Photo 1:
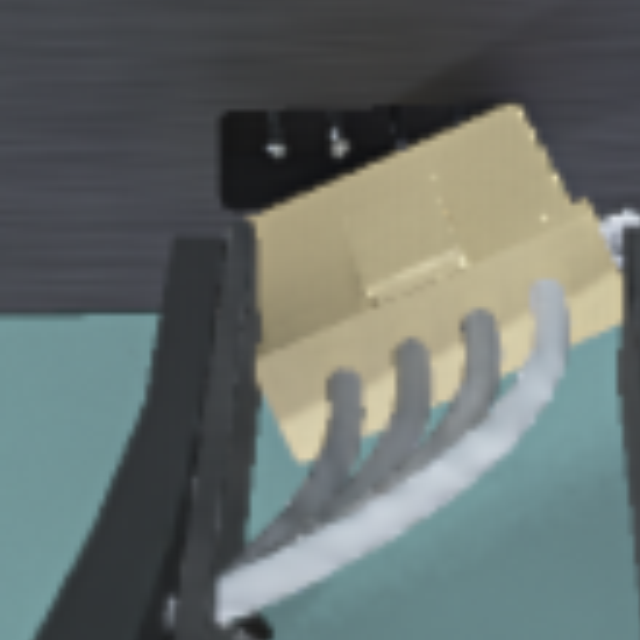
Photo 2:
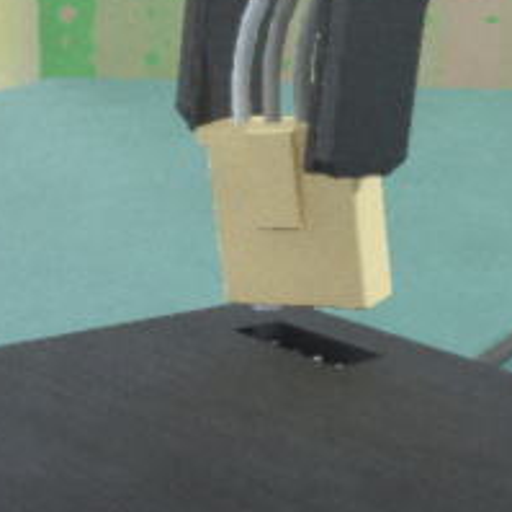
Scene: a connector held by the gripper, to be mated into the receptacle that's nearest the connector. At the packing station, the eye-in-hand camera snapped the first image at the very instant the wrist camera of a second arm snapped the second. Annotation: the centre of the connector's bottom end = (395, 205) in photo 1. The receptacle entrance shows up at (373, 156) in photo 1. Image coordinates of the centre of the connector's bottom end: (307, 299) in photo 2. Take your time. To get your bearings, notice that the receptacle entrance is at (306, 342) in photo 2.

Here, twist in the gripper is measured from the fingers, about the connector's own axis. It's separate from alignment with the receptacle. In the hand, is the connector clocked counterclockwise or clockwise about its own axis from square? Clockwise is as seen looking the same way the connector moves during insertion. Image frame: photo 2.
Counterclockwise
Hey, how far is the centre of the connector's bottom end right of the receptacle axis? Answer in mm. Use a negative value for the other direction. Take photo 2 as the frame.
+0.2
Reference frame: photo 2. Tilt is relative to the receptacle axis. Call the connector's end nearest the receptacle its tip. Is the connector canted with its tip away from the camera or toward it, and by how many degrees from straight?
Tip away from the camera, 1.5°
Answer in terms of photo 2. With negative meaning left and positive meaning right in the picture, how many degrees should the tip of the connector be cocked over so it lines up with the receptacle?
-6.4°
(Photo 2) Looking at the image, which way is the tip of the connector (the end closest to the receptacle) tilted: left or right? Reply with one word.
right
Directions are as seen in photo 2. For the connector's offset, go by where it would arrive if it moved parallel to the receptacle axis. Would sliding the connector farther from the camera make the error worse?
Yes
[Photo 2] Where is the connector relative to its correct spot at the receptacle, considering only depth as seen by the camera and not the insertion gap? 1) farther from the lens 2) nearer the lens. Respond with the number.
1
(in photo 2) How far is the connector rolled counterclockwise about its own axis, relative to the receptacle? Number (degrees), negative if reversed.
+22.1
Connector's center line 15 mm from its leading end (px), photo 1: (428, 295)
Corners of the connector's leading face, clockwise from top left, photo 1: (235, 222), (516, 99), (554, 186), (277, 308)
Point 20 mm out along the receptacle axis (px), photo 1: (397, 304)
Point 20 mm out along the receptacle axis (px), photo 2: (306, 177)
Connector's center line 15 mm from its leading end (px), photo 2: (294, 176)
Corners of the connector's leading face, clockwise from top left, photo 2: (223, 303), (252, 288), (393, 294), (368, 311)
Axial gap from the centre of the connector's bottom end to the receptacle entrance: 5.0 mm
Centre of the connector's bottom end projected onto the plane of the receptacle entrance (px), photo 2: (307, 339)
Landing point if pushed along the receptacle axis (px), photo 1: (389, 171)
